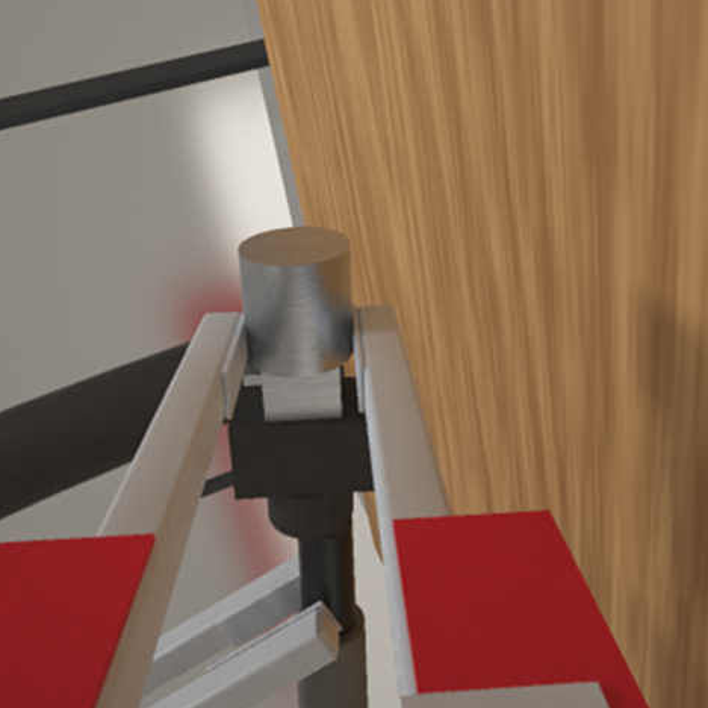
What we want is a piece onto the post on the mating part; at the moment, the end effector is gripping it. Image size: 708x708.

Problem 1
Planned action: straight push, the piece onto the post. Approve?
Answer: No. Swing the piece's back end 6 degrees away from the camera, pivoting on its leading end. Move the piece 3 mm right and 5 mm away from the camera. Then push it straight on.
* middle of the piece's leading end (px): (311,508)
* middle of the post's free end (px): (324,520)
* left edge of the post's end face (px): (296,522)
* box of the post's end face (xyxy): [296, 503, 352, 538]
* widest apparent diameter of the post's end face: 57 px
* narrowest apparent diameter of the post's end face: 35 px
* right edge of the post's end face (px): (352,518)
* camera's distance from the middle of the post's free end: 19.7 cm
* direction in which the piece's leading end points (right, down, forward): [0.03, 0.95, 0.32]
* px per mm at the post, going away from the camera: 2.4
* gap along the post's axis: 7 mm
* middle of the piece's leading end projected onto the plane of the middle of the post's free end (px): (312,533)
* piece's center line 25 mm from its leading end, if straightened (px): (306,415)
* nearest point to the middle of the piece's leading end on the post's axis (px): (323,496)
